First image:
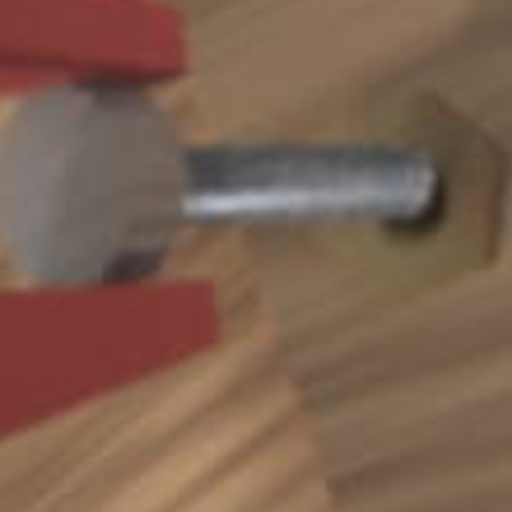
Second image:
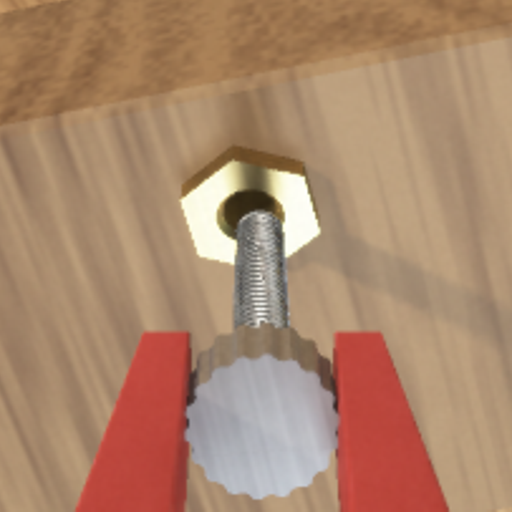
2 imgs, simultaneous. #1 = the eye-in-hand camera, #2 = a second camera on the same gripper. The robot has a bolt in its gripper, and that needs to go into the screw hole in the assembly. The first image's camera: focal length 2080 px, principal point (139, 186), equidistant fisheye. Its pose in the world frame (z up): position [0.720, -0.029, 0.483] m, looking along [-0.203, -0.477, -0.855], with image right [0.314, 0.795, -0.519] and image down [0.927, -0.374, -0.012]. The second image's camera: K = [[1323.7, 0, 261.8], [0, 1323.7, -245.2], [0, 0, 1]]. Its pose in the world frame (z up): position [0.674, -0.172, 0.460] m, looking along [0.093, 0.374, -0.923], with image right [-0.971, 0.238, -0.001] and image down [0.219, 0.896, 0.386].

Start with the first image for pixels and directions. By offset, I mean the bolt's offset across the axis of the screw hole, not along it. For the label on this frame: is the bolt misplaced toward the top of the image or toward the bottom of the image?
Top

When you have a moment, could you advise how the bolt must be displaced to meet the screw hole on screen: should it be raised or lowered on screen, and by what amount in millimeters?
Lowered, 1.1 mm

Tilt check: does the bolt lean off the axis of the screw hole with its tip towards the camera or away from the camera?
Towards

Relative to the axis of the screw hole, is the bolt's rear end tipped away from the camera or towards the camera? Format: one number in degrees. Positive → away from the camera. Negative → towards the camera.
+15

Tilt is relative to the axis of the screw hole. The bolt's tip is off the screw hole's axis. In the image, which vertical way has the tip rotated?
Up

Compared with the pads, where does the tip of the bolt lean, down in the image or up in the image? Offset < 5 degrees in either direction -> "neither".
neither

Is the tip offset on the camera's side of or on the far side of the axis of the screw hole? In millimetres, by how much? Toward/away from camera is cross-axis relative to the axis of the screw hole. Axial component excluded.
Camera's side, 0.6 mm

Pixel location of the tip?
(404, 180)

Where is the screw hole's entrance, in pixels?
(404, 196)

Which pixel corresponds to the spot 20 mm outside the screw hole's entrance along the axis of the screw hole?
(264, 193)

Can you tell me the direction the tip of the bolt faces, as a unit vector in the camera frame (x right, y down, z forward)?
[0.72, -0.02, 0.69]

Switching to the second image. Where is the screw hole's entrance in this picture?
(250, 216)

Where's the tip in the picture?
(260, 232)

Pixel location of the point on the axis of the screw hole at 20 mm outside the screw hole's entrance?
(248, 381)

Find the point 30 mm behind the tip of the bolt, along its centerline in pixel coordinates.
(262, 423)

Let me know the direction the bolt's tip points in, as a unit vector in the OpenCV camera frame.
[-0.01, -0.13, 0.99]

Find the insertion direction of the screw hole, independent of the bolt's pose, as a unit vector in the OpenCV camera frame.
[0.00, -0.39, 0.92]

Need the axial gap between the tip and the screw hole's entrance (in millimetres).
1.4 mm

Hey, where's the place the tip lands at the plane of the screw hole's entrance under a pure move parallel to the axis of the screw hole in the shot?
(260, 222)

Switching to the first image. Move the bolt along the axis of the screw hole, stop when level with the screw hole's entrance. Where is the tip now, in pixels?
(412, 180)
